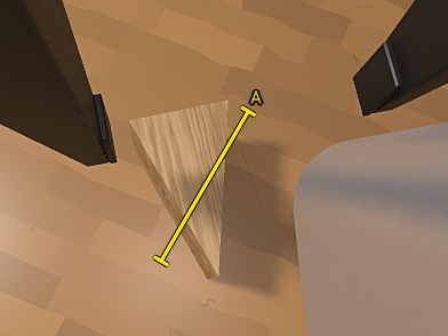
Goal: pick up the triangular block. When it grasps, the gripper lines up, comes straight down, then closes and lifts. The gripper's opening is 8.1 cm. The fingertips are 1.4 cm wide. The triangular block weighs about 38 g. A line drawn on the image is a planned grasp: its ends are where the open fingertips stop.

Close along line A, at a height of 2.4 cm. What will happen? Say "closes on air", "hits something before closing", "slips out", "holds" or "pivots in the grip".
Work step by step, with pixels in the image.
Open fingertips: (161, 261) and (248, 111)
Way in: clear.
The fingers overlap it by 1.7 cm from their tips.
Width at the pads: 4.5 cm
Once gripped, the pads press on it about 15° from head-on.
Weight: about 38 g
Center of mass: (188, 177), 0.8 cm horizontally from the middle of where it's gripped
The pads can hold that.
Answer: holds
